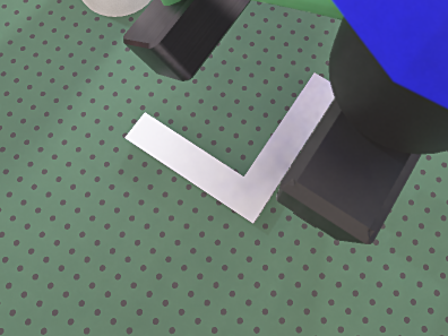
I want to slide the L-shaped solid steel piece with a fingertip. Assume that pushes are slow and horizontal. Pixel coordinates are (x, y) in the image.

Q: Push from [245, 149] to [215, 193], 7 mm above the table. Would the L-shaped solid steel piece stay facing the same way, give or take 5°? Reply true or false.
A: true
